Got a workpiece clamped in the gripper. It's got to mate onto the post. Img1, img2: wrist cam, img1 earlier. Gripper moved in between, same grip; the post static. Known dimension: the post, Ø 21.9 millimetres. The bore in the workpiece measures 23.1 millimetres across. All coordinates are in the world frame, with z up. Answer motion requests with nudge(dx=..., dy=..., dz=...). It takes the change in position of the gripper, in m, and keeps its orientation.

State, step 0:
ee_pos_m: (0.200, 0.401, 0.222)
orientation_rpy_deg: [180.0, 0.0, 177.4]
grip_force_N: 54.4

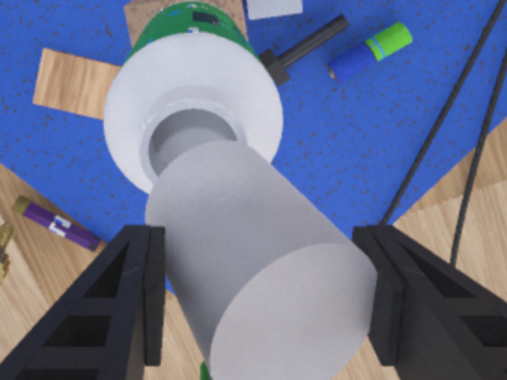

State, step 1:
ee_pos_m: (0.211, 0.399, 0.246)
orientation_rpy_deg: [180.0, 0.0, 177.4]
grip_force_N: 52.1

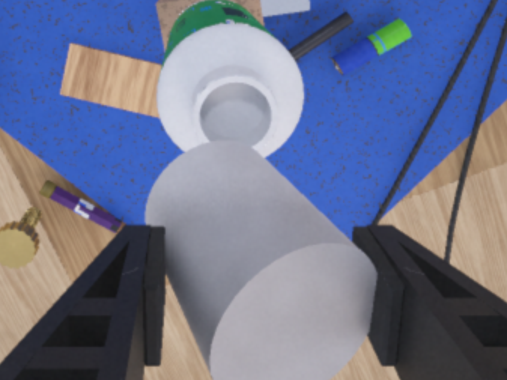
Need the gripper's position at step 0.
(0.200, 0.401, 0.222)
